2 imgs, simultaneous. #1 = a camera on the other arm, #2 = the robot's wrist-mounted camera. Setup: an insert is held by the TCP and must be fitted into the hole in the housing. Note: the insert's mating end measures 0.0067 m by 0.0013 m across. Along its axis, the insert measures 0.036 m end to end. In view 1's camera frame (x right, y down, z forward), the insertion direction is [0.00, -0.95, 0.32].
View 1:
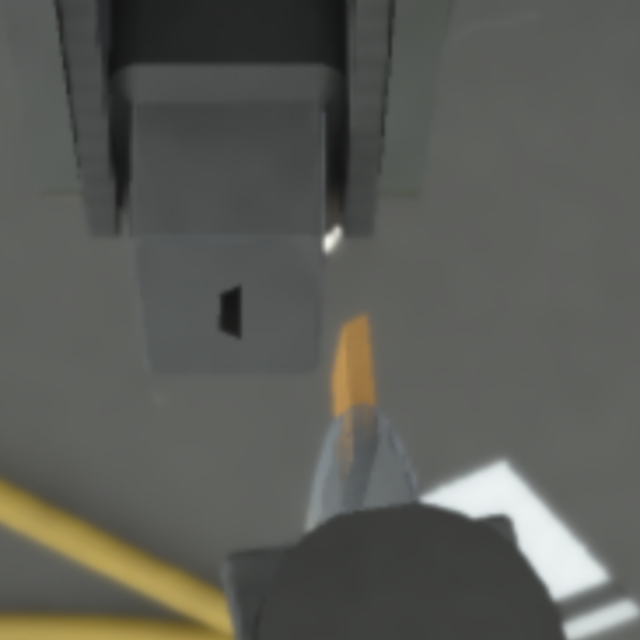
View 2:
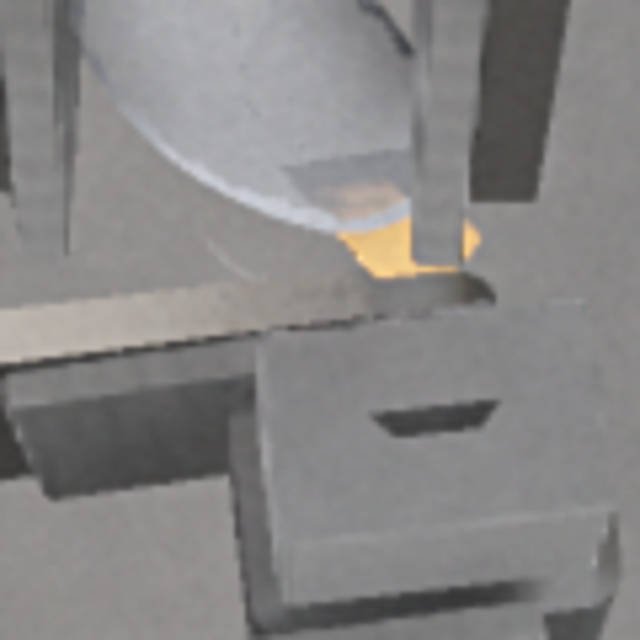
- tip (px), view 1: [347, 351]
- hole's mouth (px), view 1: [229, 313]
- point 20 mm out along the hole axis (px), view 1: [227, 604]
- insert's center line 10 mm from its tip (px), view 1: [356, 460]
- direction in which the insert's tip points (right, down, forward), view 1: [-0.03, -0.77, 0.64]
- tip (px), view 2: [419, 261]
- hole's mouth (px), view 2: [436, 419]
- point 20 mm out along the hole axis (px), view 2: [460, 258]
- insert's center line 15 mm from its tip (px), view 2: [318, 141]
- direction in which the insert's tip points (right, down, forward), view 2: [0.38, 0.14, 0.92]
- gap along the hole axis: 3 mm
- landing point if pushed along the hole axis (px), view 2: [416, 283]
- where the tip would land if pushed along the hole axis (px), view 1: [346, 312]

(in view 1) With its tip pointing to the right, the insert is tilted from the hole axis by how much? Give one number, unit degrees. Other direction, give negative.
-2

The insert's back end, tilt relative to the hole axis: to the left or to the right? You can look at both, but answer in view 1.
right

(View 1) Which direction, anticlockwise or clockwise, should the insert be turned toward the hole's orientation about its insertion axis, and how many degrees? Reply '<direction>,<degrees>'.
anticlockwise,8

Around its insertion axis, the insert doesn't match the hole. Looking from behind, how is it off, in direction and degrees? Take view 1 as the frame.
Clockwise by 8°

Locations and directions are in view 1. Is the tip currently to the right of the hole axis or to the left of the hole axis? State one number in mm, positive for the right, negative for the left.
8

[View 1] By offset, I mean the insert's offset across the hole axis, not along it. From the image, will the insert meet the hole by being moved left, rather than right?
Yes

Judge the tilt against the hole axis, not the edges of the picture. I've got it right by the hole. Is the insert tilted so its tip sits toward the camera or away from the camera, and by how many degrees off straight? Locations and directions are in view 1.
Tip away from the camera, 21°
